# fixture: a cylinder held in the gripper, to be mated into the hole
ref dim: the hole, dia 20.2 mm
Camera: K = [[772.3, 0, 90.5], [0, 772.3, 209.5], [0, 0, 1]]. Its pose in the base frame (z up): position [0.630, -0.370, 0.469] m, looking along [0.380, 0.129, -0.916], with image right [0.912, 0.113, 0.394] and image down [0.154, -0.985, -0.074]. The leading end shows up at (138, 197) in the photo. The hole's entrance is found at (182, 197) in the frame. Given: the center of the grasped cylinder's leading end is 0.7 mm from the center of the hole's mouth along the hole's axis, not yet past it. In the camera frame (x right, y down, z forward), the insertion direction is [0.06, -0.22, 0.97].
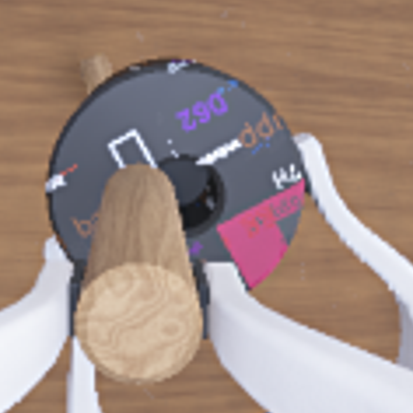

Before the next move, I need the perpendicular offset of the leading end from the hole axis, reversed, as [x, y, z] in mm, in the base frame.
[10.9, 1.2, 5.5]
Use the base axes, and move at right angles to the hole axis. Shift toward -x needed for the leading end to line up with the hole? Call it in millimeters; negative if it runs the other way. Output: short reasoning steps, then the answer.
Move to the right ≈ 12.3 mm, along [0.89, 0.09, 0.45]
Move toward the bottom of the picture ≈ -0.1 mm, along [0.23, -0.93, -0.27]
x: 12.3 × 0.89 + -0.1 × 0.23 = 10.9 mm
Final answer: -10.9
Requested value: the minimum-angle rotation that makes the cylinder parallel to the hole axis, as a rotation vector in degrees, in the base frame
[0, 0, 0]
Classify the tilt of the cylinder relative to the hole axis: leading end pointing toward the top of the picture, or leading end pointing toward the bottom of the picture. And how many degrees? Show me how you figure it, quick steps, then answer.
Leading end at (138, 197)
50 mm back along its center line: (138, 243)
If it were straight, that would be at (138, 243)
The difference has a component of 0.0 px toward the bottom of the picture
At about 4.44 px/mm, that's 0.0 / 4.44 = 0.0 mm
Its rear end leans asin(0.0 / 50) = 0° that way
Final answer: 0 deg
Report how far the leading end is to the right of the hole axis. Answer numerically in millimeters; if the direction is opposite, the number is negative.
-12.3
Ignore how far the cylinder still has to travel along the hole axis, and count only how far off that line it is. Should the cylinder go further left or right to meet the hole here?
right
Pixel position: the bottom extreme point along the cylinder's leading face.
(138, 224)
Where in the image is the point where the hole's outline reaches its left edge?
(146, 196)
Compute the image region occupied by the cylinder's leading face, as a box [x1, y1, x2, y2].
[110, 169, 166, 224]
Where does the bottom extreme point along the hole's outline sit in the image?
(181, 231)
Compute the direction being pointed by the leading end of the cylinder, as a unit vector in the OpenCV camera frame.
[0.06, -0.22, 0.97]
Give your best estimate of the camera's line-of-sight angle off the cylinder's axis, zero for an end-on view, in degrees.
12 deg
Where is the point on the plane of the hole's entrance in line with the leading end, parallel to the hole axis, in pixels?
(138, 196)
